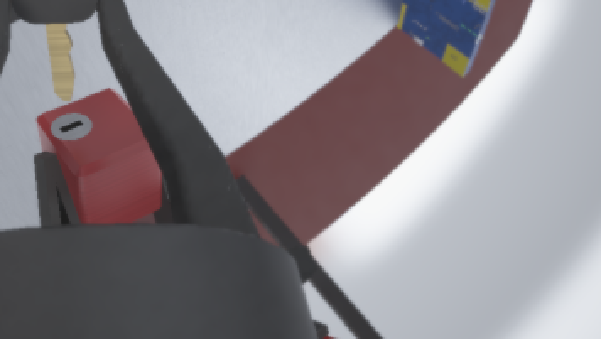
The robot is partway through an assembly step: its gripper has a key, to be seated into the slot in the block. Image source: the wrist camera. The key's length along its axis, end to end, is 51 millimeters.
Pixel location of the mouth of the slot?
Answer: (71, 126)

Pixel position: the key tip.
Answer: (67, 99)

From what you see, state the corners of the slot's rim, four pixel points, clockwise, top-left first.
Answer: (59, 128), (79, 120), (83, 124), (62, 133)

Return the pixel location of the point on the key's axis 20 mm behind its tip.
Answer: (60, 41)

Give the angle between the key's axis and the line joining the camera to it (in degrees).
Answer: 59

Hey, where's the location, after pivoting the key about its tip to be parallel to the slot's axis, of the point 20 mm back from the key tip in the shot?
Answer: (60, 45)

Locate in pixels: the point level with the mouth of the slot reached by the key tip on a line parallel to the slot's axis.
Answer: (71, 126)

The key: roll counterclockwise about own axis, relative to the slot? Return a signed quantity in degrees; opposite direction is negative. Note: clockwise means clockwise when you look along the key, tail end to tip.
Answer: -34

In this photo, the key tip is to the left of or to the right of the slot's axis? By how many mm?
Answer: 0.0 mm

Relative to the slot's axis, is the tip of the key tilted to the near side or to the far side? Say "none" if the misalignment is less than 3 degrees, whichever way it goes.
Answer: near side

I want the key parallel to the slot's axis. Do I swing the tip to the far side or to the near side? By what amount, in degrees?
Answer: 8 degrees to the far side
